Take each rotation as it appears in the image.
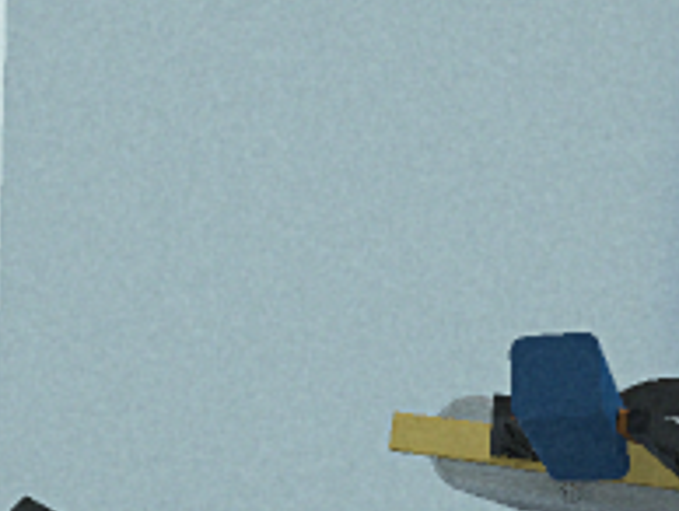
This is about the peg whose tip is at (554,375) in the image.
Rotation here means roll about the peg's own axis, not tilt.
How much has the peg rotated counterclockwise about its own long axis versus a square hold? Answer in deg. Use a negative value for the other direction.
+11

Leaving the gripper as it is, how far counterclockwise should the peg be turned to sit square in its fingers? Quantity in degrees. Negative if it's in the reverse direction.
-11
